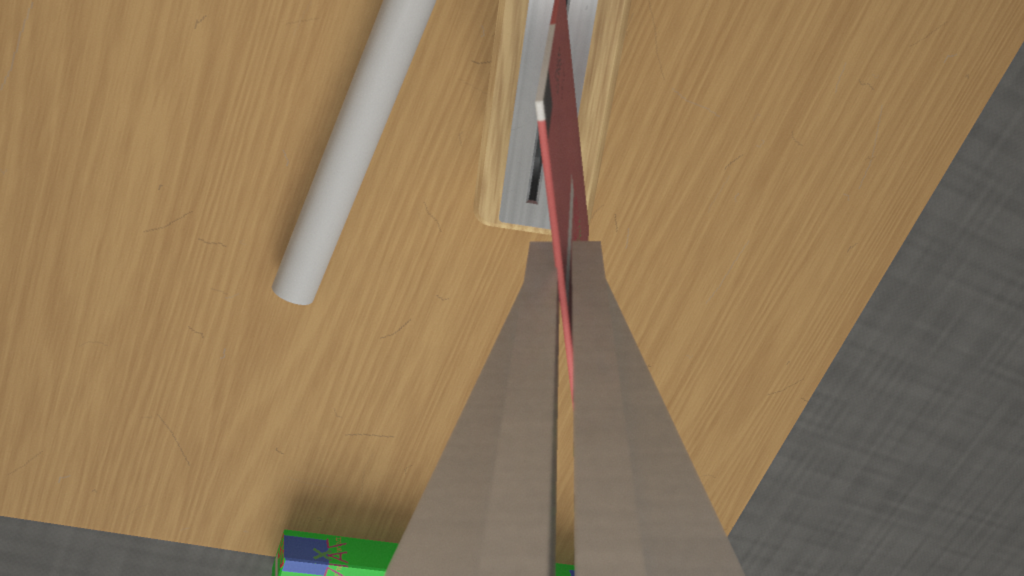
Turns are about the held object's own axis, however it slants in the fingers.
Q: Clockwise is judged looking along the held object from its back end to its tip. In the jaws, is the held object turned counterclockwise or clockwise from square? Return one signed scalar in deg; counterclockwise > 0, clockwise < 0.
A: 5
